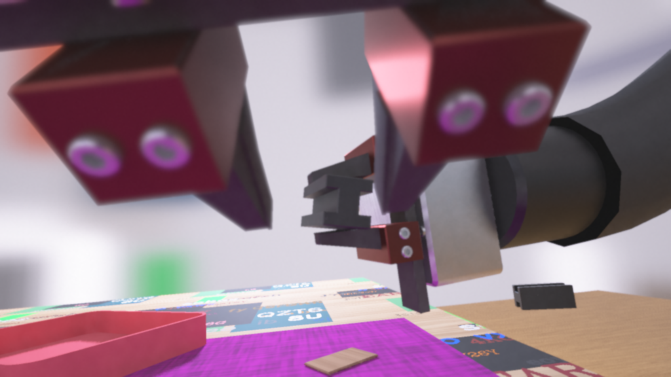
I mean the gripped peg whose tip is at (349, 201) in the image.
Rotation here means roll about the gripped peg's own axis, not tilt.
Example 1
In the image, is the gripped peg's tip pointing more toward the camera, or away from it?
toward
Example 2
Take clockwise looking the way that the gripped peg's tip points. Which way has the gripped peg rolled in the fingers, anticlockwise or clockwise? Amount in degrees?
anticlockwise, 12 degrees
